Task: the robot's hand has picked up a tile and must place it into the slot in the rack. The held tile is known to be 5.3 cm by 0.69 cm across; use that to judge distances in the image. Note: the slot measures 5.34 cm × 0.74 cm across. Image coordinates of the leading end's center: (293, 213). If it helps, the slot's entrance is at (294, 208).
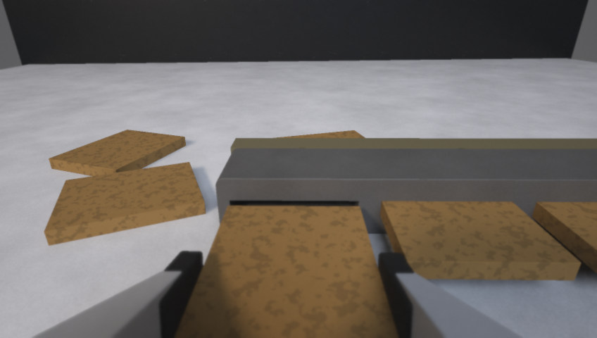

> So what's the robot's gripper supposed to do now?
It's lined up and straight, so push it straight in.
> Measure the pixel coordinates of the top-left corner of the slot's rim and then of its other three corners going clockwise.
(229, 200), (359, 200), (357, 216), (230, 215)
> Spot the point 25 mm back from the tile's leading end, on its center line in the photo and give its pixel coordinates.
(291, 251)
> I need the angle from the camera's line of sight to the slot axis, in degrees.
30
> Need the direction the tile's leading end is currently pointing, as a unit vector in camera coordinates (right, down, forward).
[0.02, -0.40, 0.92]
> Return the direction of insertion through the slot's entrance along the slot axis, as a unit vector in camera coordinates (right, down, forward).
[0.02, -0.40, 0.92]
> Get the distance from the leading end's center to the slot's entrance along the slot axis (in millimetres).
4
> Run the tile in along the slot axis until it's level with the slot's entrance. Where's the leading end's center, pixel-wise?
(293, 208)
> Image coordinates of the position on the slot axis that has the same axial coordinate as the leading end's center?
(293, 213)
